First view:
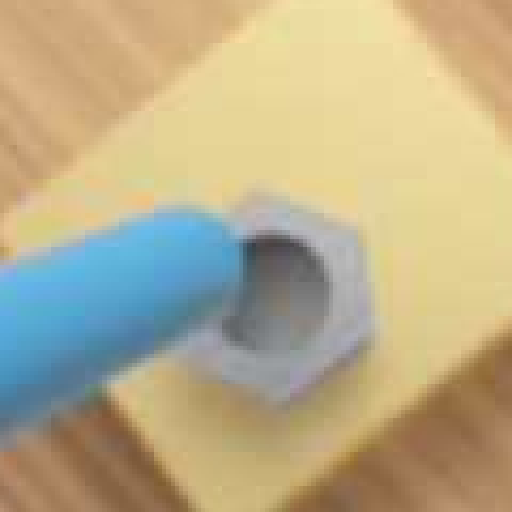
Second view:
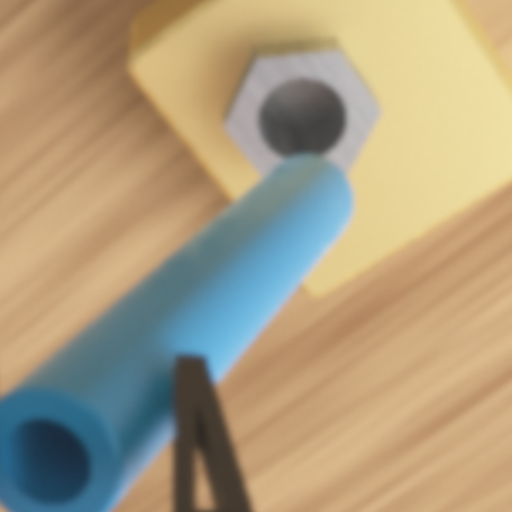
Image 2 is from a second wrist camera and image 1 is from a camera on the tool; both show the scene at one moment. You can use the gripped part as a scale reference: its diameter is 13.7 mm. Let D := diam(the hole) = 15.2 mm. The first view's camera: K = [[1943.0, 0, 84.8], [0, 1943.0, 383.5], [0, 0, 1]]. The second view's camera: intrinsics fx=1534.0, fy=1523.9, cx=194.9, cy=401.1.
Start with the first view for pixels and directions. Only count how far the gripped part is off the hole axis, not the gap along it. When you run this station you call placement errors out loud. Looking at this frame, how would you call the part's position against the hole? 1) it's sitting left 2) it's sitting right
1
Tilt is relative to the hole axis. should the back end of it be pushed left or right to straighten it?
right
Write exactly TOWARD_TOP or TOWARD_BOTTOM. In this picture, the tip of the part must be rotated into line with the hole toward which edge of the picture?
TOWARD_BOTTOM
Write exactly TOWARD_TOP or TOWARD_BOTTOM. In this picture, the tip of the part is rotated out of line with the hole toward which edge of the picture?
TOWARD_TOP
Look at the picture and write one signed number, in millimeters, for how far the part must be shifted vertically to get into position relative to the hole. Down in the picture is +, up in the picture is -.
-1.7 mm
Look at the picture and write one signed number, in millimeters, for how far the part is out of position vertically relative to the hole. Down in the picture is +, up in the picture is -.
+1.7 mm
